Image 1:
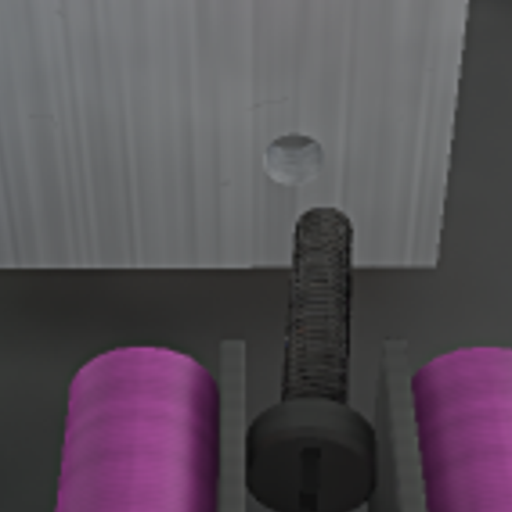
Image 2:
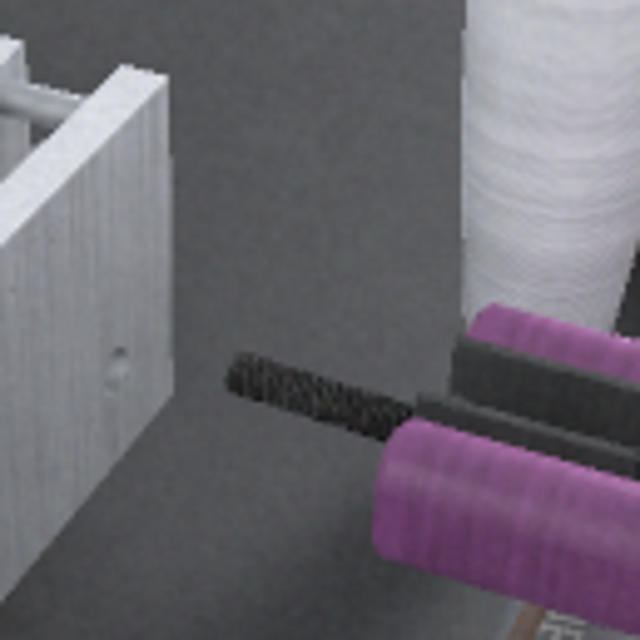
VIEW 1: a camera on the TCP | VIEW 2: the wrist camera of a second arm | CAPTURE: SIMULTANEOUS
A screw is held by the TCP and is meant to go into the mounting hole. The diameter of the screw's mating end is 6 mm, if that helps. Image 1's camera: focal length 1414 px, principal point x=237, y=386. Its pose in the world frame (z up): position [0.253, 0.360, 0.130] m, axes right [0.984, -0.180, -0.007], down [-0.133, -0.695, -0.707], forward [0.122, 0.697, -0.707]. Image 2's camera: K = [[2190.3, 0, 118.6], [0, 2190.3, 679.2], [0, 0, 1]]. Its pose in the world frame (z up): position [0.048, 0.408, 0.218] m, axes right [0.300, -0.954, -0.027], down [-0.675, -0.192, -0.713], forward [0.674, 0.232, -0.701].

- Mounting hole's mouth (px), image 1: x=294, y=160
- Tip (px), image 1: x=323, y=228
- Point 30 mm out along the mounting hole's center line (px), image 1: x=302, y=342
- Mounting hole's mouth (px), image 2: x=115, y=371
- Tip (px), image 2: x=234, y=371
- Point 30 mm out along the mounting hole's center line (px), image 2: x=312, y=429
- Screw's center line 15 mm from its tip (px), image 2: x=332, y=402
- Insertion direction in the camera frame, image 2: [-0.88, -0.31, 0.35]
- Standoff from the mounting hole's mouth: 17 mm
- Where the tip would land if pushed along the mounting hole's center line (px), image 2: x=122, y=339
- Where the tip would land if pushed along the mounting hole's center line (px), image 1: x=317, y=132

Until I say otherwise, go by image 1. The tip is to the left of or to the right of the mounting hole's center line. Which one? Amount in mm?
3 mm right

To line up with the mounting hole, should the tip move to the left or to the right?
Left

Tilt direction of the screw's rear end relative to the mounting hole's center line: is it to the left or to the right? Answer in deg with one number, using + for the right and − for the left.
-4

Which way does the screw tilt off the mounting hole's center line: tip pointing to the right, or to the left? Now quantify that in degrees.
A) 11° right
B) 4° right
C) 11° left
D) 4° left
B

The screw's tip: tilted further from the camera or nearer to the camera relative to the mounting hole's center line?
Further

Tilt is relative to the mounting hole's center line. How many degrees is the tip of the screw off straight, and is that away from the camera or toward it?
2°, away from the camera

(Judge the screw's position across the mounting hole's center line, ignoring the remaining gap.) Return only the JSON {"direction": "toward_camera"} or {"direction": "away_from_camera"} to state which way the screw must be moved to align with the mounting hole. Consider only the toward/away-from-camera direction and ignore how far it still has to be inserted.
{"direction": "away_from_camera"}

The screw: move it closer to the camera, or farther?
Farther

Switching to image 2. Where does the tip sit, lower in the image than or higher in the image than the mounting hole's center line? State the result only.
Higher

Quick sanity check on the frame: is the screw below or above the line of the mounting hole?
Above
